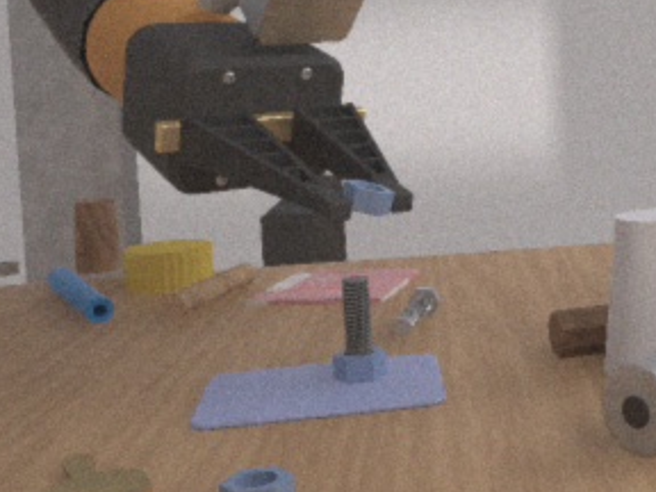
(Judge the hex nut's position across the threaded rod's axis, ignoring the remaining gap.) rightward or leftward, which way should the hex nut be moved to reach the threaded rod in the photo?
leftward
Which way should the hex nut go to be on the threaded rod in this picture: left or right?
left
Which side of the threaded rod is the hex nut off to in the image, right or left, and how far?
Right, 4.6 mm
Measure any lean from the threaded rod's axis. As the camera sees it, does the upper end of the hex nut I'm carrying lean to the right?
Yes
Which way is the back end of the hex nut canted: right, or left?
It's canted right.
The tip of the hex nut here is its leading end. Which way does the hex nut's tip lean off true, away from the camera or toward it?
Away
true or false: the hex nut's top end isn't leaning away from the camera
true
